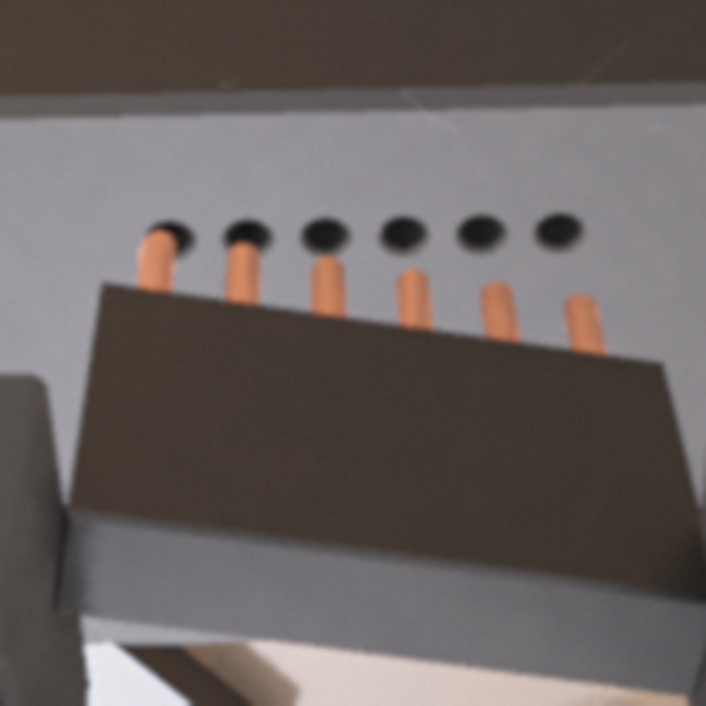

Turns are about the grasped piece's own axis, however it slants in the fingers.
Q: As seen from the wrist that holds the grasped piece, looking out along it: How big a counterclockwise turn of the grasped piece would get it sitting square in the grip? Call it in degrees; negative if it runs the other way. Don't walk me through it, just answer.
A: 11
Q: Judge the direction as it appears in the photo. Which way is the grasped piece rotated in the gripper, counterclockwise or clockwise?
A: Clockwise
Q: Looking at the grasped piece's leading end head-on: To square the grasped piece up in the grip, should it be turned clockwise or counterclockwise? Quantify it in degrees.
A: Clockwise, 11°
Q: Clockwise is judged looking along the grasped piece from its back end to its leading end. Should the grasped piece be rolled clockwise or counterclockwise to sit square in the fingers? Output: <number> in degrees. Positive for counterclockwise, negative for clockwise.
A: 11
